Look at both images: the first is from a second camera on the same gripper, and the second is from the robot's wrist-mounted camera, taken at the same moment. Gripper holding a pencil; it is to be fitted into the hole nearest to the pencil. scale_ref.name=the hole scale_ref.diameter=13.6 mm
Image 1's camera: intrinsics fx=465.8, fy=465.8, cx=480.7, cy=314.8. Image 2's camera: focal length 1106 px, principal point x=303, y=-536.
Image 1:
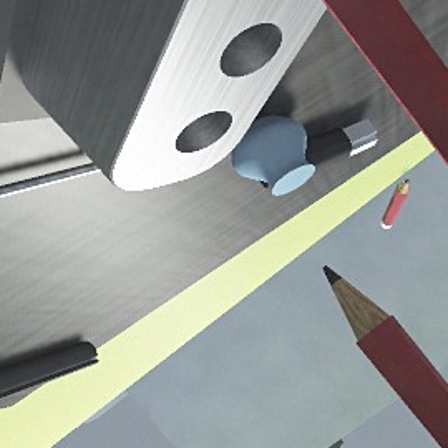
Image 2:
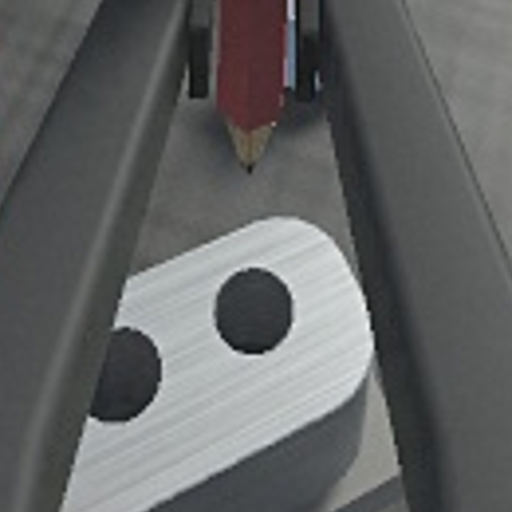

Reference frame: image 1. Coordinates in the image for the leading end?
x=324, y=266
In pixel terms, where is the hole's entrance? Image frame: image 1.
x=204, y=132
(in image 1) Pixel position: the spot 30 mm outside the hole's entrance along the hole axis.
x=299, y=242
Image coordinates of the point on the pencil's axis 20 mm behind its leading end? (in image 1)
x=380, y=336
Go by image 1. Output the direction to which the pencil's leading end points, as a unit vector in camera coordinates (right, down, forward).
[-0.61, -0.79, -0.10]
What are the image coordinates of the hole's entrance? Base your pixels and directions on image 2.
x=253, y=310
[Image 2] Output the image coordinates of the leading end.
x=248, y=170
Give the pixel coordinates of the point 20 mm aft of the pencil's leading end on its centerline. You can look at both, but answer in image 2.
x=251, y=87
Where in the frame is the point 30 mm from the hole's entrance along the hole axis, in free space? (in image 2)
x=258, y=189
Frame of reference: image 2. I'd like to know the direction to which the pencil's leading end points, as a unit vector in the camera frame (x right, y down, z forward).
[-0.04, 0.89, 0.45]
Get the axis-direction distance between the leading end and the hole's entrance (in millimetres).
37.9
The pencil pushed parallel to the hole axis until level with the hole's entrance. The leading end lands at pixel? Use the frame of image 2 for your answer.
x=242, y=326
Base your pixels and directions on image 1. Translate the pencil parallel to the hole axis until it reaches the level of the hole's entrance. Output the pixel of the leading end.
x=203, y=125
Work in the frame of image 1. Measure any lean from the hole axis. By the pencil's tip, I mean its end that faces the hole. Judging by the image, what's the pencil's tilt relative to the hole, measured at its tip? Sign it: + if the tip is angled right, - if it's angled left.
1.6°
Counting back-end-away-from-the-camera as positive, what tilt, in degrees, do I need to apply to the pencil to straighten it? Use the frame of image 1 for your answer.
4.3 degrees
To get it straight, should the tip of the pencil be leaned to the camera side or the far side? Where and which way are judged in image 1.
Lean it 4.3° to the camera side.
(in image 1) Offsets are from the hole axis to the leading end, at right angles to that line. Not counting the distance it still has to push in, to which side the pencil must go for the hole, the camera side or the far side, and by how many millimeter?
To the far side, 3.0 mm.
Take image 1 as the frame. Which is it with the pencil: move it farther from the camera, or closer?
Move it farther from the camera, 3.0 mm.
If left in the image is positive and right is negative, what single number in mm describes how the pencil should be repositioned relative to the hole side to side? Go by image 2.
-1.7 mm
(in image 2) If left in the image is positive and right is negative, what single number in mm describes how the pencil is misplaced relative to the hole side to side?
+1.7 mm
